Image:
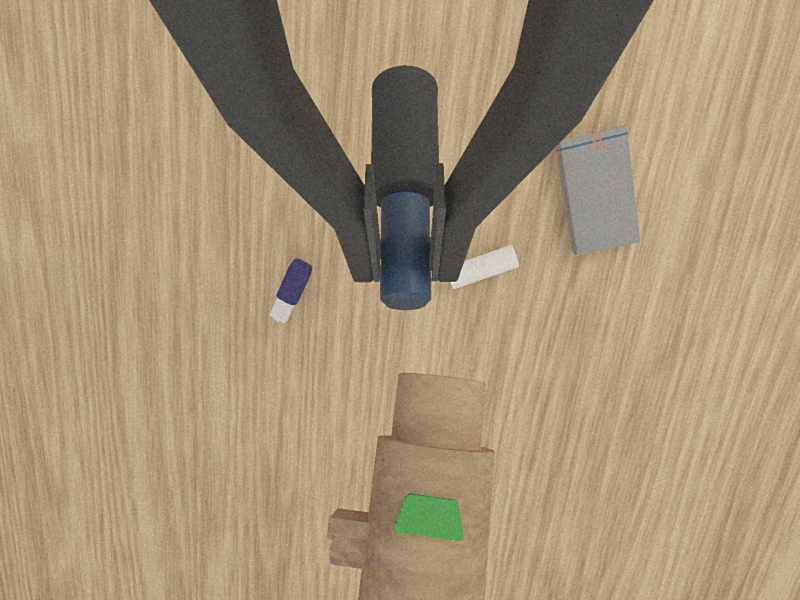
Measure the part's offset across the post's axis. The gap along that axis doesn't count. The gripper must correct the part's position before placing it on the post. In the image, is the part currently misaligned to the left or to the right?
To the right

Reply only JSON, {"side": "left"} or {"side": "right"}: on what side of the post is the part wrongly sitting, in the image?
{"side": "right"}

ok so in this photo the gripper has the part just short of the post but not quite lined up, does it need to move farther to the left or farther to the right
farther to the left

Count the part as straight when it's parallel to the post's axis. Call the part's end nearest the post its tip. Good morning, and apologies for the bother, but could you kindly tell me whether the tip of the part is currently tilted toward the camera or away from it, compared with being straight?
Toward

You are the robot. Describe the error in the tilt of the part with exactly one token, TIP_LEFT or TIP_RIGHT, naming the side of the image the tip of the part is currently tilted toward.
TIP_RIGHT

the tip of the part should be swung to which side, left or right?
left

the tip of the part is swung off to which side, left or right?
right
